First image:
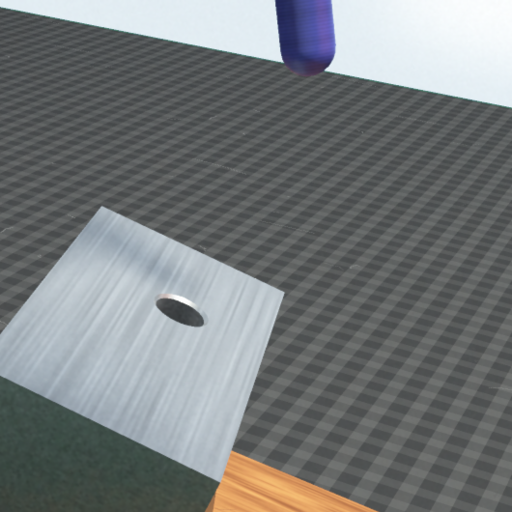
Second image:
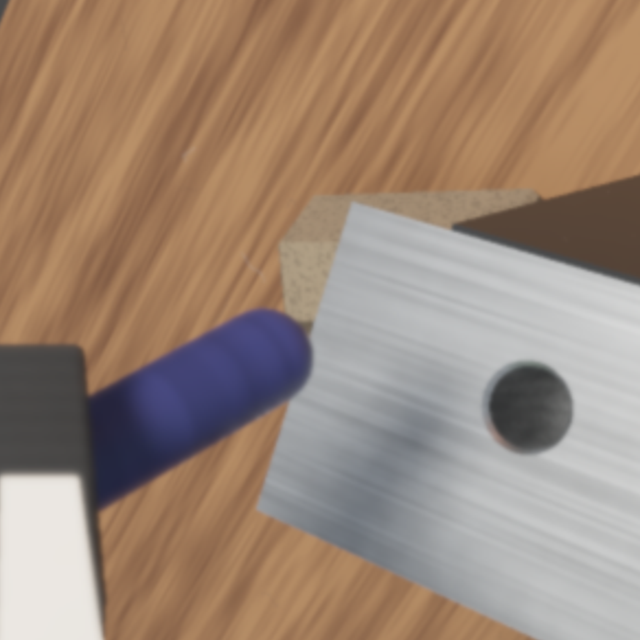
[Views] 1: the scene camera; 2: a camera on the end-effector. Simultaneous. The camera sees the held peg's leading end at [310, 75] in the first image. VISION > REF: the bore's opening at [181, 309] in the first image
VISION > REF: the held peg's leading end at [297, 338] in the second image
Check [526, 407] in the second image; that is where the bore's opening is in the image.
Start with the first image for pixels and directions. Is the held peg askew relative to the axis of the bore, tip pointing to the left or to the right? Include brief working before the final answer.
Tip at [310, 75]
10 mm back along its center line: [304, 11]
If it were straight, that would be at [339, 17]
The difference has a component of 33.8 px to the left
At about 6.37 px/mm, that's 33.8 / 6.37 = 5.3 mm
Its tail end leans asin(5.3 / 10) = 32° that way, so its tip points to the right
Answer: Right

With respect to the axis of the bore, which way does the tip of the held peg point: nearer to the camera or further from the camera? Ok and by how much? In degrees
Nearer, 9 deg

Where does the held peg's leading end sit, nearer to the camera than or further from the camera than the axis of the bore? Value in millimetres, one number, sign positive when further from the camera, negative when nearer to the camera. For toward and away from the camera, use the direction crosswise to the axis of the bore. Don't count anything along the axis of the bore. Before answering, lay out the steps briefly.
The first image: tip at [310, 75], bore at [181, 309]
The second image: tip at [297, 338], bore at [526, 407]
Let g be the gap along the axis, d the offset away from the first image's camera, and s the offset to the right in the first image
s ≈ 2.5 mm
In the first image it looks 42.6 mm out along the axis: 0.91 g + 0.41 d = 42.6
In the second image it looks 20.0 mm out along the axis: 0.38 g + 0.91 d - 0.18 s = 20.0
Solving: g = 45.2 mm, d = 3.6 mm
Answer: 3.6
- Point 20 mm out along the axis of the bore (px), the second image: [446, 395]
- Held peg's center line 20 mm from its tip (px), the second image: [132, 431]
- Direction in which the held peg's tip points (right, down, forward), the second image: [0.79, -0.34, 0.51]
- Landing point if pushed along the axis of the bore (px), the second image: [504, 375]
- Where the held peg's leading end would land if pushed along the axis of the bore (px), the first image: [197, 308]
